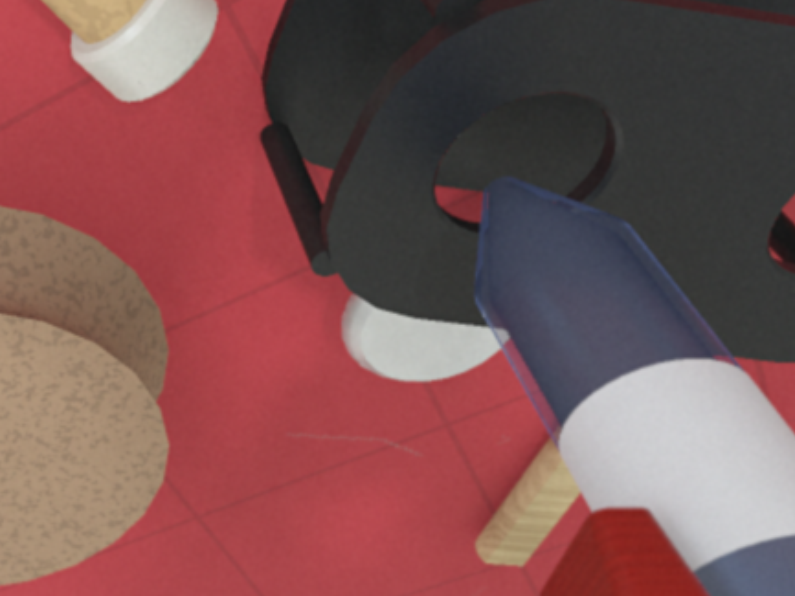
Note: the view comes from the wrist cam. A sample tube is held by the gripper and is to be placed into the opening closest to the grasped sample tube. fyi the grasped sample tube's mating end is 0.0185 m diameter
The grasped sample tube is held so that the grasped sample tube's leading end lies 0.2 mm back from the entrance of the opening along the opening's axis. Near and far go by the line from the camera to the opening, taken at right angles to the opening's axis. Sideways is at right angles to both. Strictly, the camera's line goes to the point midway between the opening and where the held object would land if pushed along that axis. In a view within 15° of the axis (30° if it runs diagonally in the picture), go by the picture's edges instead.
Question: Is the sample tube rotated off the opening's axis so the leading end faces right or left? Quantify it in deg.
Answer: 0.0 deg

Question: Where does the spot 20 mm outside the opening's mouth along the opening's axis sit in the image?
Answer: (596, 269)

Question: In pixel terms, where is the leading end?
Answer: (501, 191)

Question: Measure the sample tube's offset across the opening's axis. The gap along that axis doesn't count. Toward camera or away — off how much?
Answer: 1 mm away from the camera.

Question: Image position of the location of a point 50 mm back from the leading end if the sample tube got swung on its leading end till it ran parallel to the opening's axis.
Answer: (704, 496)

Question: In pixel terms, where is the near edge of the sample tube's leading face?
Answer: (493, 180)

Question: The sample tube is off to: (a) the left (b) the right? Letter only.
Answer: a

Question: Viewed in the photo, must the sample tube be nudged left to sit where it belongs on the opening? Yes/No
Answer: No

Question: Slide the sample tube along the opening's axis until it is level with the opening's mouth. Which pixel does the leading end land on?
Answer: (501, 190)

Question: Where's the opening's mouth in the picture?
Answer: (526, 170)

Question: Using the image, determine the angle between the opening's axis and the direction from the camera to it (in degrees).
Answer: 43.4 deg

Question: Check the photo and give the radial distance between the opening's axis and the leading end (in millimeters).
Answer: 4 mm

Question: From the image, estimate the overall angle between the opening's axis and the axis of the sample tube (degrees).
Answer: 0.0 deg
